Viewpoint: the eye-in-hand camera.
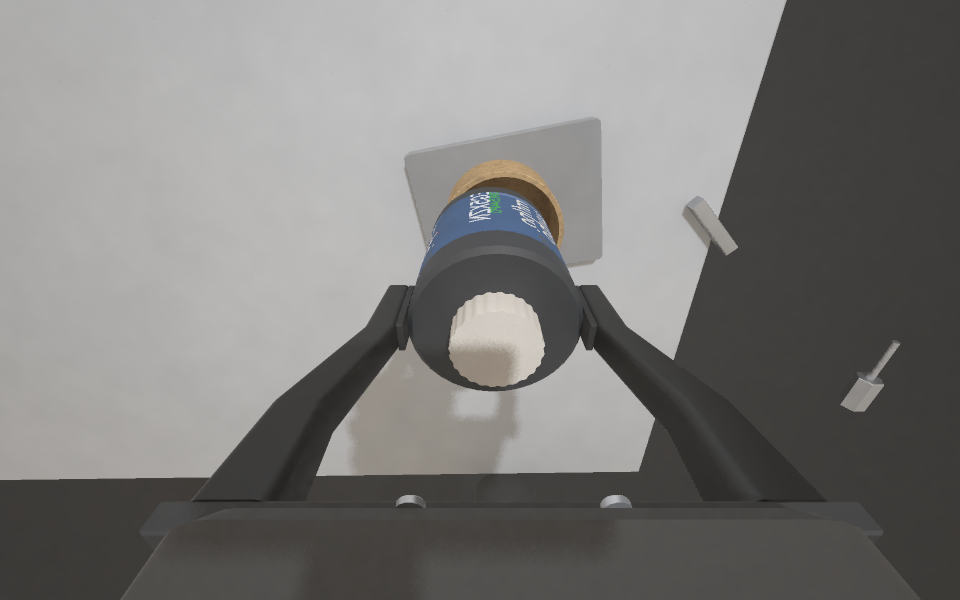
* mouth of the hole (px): (502, 234)
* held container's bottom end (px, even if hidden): (490, 245)
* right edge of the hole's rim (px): (559, 228)
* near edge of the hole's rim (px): (497, 177)
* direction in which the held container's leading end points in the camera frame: [0.00, -0.51, 0.86]
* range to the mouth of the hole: 22.1 cm
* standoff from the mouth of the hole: 1.80 cm
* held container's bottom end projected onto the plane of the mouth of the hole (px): (489, 233)

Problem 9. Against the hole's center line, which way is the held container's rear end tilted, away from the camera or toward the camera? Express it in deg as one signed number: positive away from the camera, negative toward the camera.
0

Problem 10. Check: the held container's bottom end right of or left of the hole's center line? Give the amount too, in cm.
left, 0.78 cm

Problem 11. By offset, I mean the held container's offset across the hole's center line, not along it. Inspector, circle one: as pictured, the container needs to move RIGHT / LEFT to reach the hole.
Right

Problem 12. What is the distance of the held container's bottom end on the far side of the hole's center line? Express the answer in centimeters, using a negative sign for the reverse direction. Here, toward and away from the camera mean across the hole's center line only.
-0.17

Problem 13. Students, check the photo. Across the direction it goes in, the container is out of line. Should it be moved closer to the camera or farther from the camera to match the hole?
Farther
